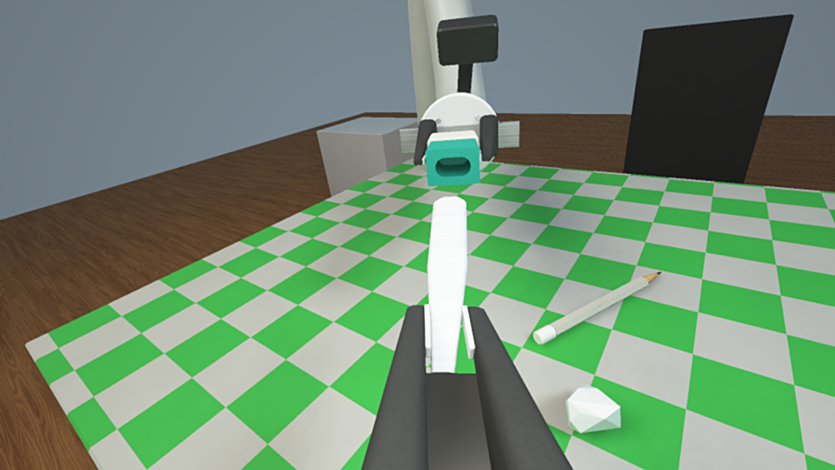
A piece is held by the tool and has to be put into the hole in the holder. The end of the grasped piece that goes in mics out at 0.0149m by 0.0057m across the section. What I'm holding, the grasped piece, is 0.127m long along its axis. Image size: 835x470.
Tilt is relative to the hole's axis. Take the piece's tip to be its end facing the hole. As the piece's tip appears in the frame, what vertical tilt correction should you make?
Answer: Tip tilted down
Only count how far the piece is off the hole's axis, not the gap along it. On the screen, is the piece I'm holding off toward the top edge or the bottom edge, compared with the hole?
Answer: bottom
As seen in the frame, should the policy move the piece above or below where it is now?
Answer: Above
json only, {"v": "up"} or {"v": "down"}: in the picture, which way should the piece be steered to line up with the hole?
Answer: {"v": "up"}
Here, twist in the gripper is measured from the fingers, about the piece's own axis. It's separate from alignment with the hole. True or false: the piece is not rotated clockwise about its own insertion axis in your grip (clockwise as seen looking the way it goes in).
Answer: True
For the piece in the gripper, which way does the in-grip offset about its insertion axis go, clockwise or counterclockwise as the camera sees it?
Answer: counterclockwise
